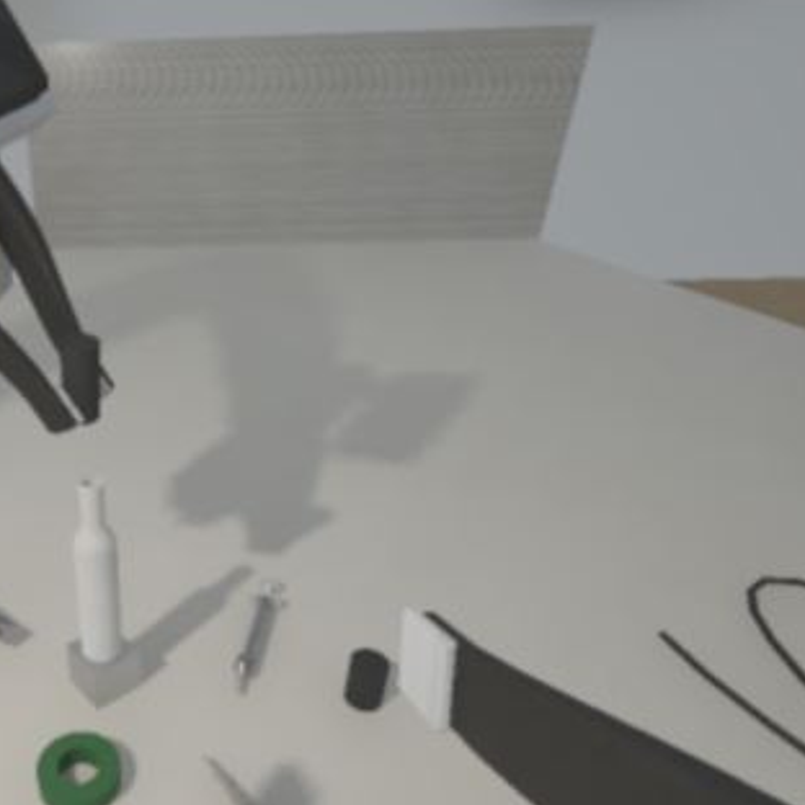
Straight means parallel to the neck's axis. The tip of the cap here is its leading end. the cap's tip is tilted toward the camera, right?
no
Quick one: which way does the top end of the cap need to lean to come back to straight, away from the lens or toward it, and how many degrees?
Away from the lens, 9°
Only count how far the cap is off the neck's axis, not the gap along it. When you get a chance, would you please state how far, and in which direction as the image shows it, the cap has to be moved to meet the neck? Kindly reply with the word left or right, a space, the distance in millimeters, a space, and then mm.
right 2.0 mm
